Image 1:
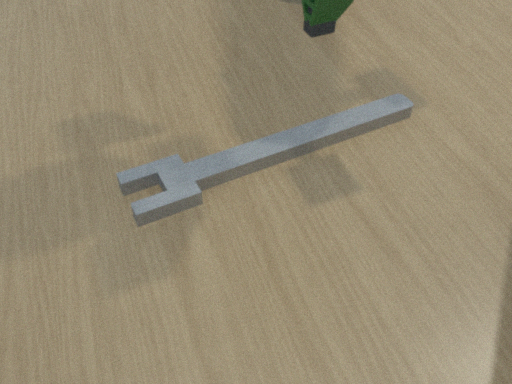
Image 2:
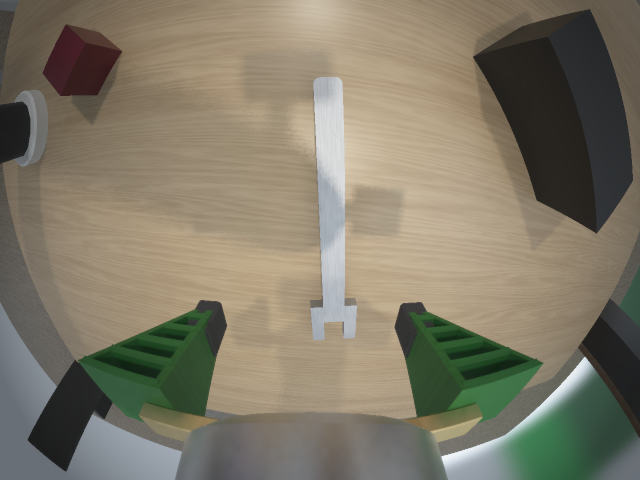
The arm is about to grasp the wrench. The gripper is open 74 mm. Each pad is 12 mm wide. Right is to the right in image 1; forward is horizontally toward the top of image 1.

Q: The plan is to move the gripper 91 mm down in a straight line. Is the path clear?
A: Yes.
